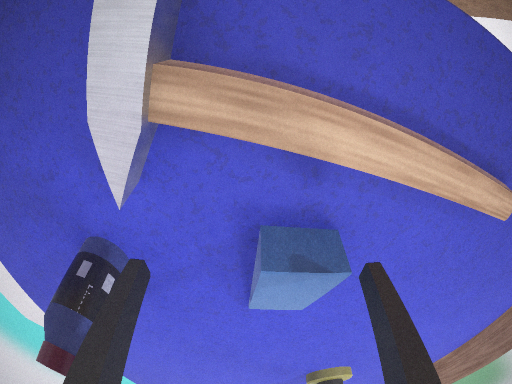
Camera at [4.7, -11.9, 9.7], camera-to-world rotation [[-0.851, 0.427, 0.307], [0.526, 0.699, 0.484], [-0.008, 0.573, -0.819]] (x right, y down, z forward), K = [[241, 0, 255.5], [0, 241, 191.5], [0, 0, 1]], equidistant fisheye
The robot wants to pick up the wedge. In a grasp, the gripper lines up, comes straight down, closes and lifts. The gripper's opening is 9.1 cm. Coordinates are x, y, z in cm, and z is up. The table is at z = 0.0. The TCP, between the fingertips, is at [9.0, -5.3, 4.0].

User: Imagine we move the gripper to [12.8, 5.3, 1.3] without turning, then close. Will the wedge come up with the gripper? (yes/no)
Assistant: no

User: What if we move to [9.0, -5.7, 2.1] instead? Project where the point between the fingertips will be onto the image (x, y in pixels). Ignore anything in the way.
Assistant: [249, 232]
